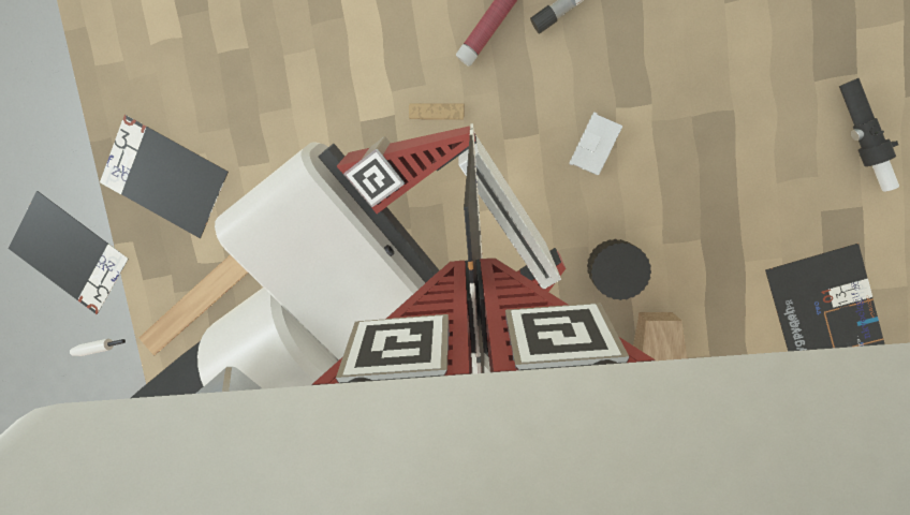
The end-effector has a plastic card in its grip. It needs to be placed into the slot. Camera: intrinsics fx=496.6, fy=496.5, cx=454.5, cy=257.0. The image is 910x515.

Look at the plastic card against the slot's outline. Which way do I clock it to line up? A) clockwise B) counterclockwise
B

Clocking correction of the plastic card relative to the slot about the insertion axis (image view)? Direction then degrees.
CCW 29 deg

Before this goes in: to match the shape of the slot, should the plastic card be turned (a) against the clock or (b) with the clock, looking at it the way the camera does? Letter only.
a

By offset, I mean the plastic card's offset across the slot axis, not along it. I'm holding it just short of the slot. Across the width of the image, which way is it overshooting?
To the left.

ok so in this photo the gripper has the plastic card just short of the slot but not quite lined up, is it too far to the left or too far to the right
too far to the left

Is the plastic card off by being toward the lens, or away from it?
Toward the lens, 14.1 mm.

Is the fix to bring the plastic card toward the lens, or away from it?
Away from the lens, 14.1 mm.

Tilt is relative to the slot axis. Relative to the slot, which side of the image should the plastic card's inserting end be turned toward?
Left

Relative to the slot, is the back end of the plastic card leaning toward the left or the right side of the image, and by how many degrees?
Toward the left side, 3 degrees

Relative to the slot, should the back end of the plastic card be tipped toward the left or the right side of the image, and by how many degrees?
Toward the right side, 3 degrees
